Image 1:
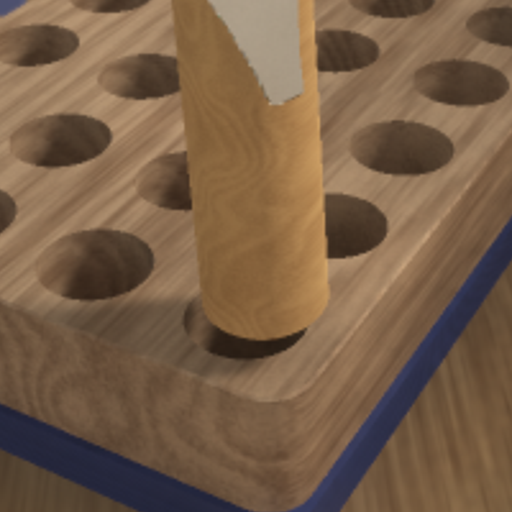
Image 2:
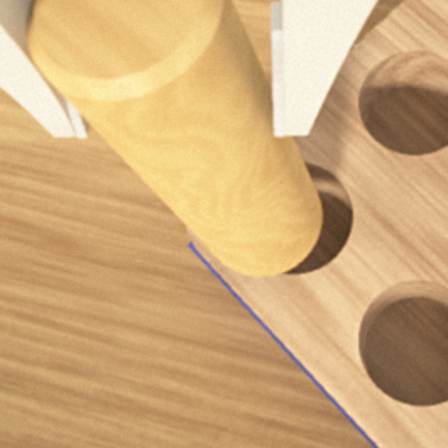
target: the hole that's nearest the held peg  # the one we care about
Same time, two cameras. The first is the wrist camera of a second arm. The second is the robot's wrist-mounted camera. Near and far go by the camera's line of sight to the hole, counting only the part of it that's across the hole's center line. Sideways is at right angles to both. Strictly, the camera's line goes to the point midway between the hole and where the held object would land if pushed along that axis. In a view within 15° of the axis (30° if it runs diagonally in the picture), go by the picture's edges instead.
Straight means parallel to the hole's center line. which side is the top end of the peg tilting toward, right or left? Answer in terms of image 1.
left
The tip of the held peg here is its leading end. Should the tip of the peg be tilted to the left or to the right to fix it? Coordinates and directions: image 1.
The tip should be tilted to the left.
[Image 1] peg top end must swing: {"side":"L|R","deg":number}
{"side":"R","deg":3}
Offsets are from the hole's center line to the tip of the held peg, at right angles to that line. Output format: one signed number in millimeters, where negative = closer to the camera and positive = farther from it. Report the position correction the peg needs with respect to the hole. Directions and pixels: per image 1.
5.1
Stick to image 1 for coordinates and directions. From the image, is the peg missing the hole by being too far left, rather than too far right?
No
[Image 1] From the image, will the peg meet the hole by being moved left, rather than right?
Yes
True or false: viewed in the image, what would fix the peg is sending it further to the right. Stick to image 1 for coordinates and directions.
False
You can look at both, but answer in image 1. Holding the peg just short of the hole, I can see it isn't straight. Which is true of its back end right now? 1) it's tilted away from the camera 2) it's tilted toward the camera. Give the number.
2
